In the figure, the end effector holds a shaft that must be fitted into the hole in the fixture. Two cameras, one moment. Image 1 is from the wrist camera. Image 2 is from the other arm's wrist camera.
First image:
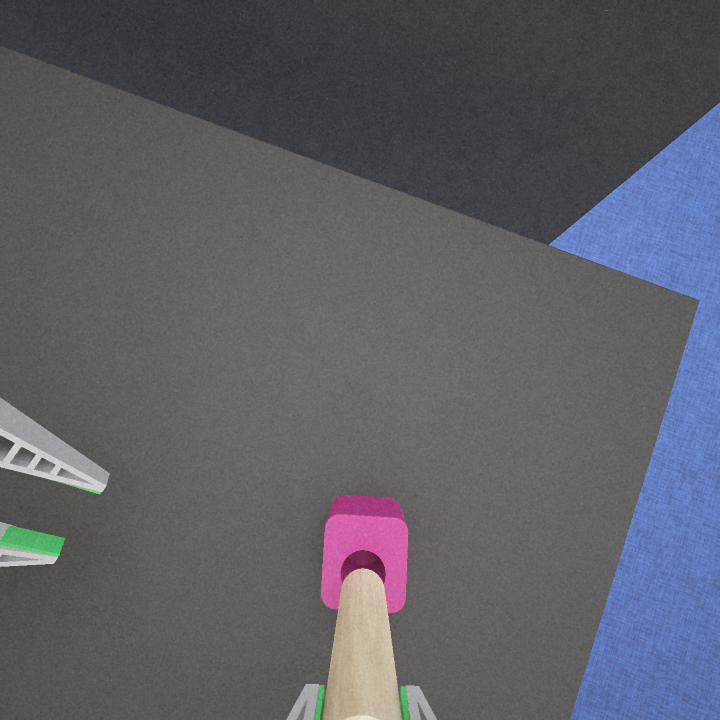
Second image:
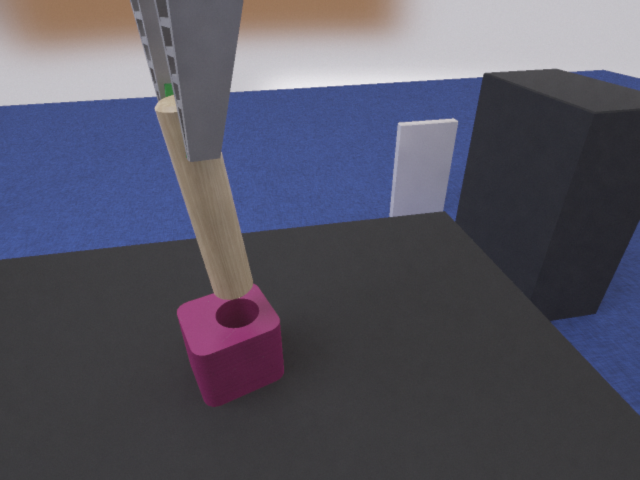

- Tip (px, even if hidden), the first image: (362, 591)
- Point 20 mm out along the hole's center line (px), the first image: (363, 590)
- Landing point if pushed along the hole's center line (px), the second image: (237, 312)
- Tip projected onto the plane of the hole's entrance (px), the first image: (363, 574)
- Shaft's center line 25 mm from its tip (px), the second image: (225, 256)
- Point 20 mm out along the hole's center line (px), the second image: (233, 288)
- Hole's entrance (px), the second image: (237, 312)
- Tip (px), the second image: (234, 288)
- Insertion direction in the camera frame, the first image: [0.01, 0.10, 0.99]
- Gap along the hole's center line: 20.0 mm

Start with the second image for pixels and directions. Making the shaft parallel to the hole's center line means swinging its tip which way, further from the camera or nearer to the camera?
Nearer

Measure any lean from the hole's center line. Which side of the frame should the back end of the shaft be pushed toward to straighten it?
Right

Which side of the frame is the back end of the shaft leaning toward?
Left
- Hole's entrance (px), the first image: (363, 573)
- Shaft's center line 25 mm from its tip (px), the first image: (362, 612)

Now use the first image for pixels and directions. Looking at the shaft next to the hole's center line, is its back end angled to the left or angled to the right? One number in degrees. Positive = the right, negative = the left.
0

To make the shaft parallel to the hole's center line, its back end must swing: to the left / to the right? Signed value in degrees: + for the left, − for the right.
0
